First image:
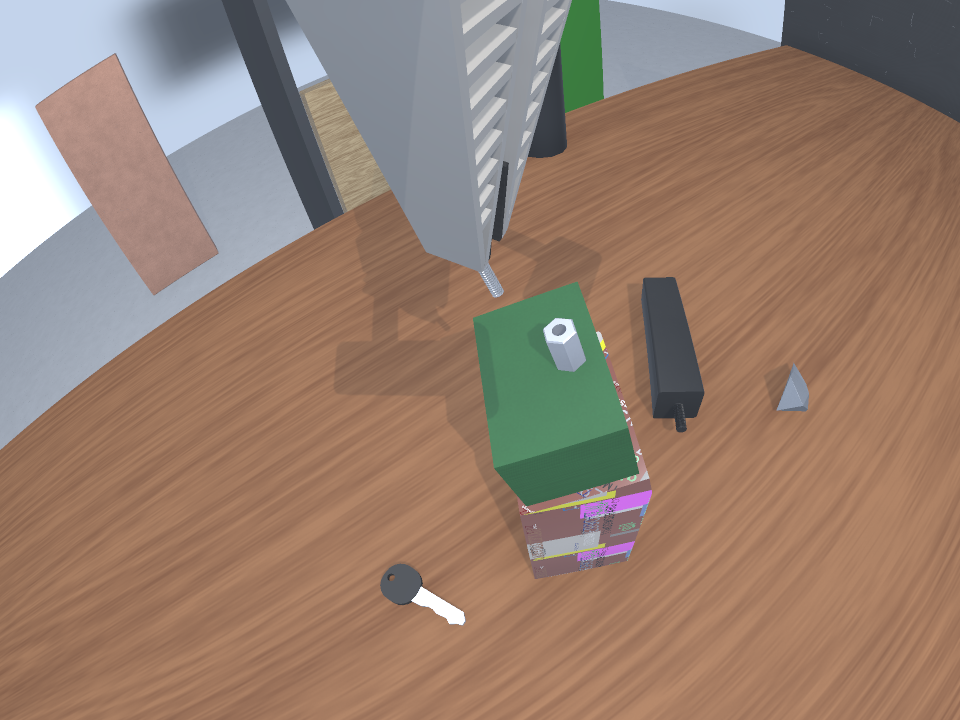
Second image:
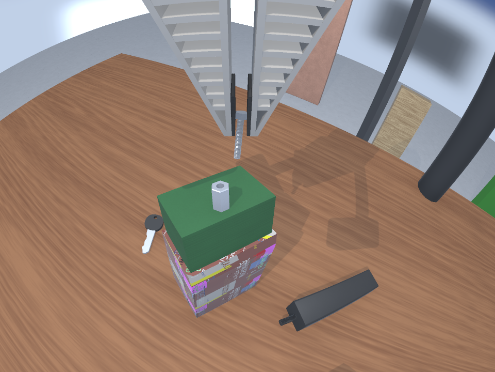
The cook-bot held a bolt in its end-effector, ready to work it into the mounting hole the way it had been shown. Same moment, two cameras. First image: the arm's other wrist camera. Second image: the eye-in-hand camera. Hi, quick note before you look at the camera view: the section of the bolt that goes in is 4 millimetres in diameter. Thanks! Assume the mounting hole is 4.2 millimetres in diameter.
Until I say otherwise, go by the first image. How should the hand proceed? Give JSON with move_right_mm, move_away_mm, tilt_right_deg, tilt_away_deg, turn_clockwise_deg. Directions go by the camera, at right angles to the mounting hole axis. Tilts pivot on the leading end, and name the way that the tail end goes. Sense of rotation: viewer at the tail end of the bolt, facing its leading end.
{"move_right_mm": 11.8, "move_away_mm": -21.2, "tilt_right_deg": 3, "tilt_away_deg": -9, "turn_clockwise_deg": 0}
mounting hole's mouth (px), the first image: (559, 329)
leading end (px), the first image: (498, 293)
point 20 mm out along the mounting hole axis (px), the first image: (539, 280)
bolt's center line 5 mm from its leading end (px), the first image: (491, 281)
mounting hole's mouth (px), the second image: (220, 185)
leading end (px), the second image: (236, 158)
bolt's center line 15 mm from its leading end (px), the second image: (239, 133)
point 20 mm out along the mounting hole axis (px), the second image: (218, 152)
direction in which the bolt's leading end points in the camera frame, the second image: [-0.11, 0.86, 0.50]
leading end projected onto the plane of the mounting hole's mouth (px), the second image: (236, 162)
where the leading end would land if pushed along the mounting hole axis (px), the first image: (501, 300)
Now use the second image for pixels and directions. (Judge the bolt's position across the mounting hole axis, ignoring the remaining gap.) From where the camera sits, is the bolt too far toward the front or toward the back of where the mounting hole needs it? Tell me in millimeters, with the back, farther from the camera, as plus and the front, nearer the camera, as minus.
+22.3 mm
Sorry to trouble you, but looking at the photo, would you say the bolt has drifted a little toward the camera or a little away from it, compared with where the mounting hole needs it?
away
